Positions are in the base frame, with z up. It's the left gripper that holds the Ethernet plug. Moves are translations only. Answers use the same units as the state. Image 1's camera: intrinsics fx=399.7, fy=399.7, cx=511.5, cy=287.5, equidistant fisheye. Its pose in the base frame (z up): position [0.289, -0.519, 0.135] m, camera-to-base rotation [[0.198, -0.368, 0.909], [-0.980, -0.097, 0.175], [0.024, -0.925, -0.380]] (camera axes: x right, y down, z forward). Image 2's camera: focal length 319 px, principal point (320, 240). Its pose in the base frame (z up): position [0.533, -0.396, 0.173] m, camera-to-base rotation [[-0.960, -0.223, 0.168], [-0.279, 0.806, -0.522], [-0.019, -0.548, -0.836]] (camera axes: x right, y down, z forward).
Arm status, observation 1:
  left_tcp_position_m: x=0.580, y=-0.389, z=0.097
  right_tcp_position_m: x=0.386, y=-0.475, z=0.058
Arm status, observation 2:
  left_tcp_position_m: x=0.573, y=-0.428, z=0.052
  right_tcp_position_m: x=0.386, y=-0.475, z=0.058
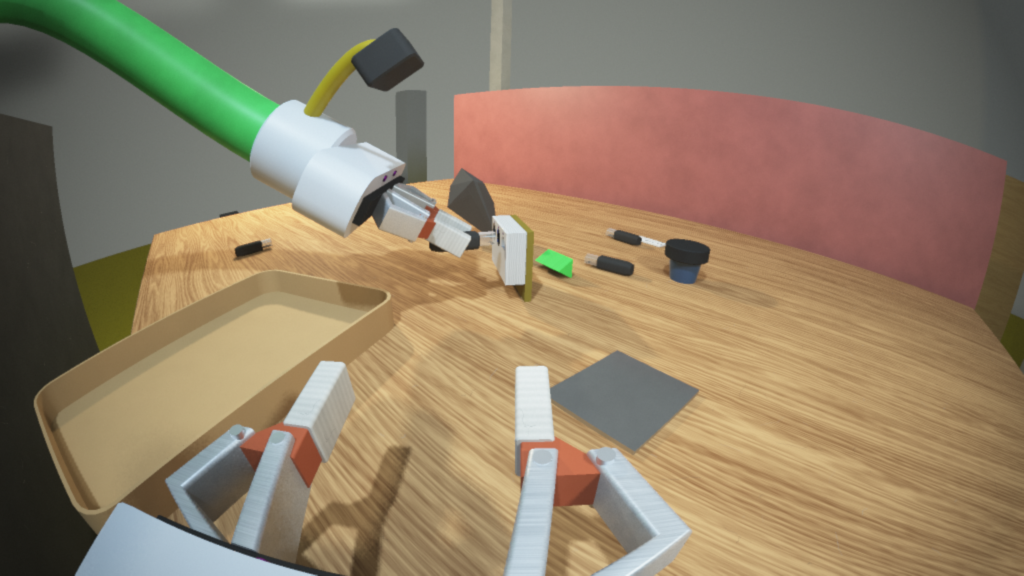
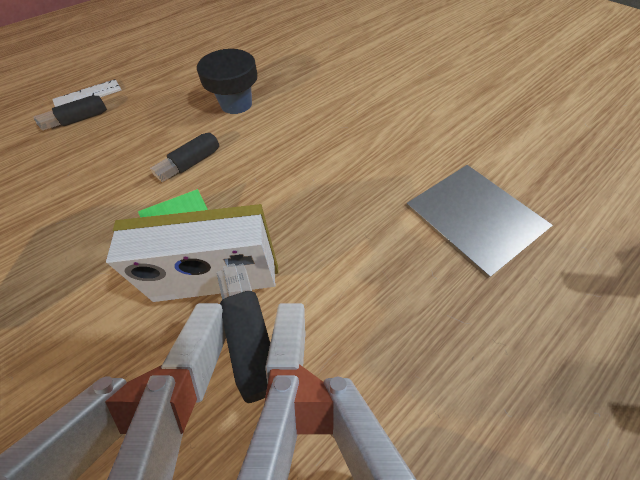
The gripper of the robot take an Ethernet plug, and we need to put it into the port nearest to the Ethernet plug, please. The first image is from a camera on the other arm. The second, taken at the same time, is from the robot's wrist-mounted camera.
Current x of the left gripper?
0.573
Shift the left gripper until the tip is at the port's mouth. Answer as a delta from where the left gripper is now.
x=0.001, y=-0.007, z=-0.004
